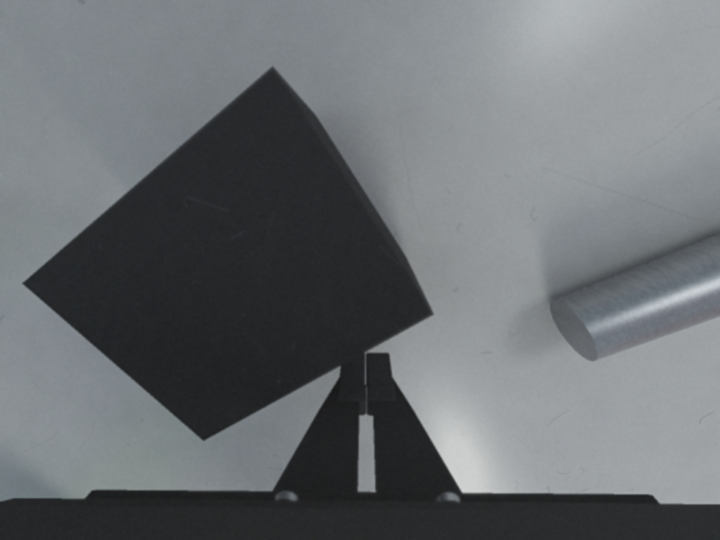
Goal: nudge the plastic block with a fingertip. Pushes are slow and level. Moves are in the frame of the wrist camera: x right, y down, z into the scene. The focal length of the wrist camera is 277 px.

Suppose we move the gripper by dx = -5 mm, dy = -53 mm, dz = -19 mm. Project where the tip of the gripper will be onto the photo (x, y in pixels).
[354, 237]

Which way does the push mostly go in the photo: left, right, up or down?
up

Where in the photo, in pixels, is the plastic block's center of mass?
[263, 266]

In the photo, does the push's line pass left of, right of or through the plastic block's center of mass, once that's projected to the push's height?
Right of it

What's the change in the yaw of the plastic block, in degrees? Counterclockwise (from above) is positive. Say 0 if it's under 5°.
27
